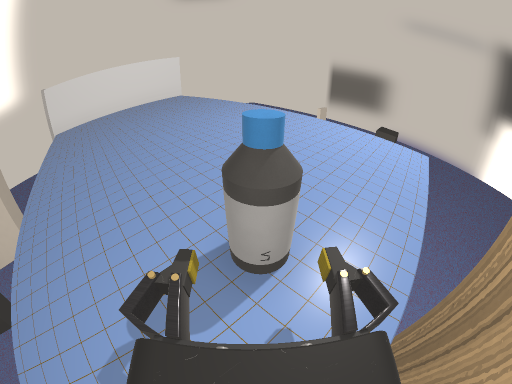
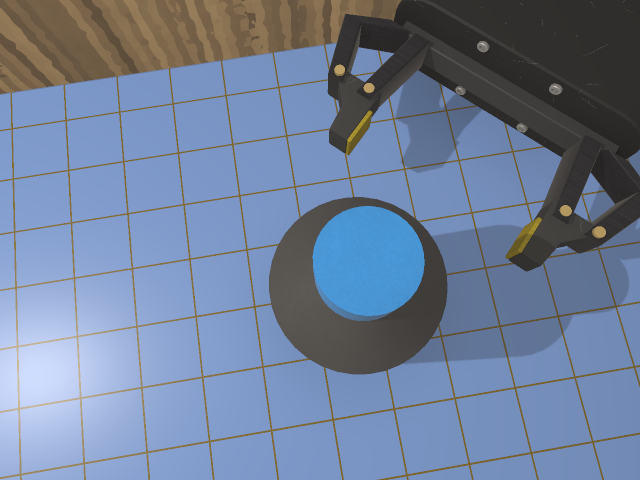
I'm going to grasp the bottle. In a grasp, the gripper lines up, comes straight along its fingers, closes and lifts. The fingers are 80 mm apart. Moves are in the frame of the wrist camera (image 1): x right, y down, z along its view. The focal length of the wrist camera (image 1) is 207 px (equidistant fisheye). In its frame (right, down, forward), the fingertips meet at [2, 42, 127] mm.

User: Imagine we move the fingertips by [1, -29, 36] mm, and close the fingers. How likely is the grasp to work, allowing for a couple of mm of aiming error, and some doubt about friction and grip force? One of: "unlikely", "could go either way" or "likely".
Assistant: likely
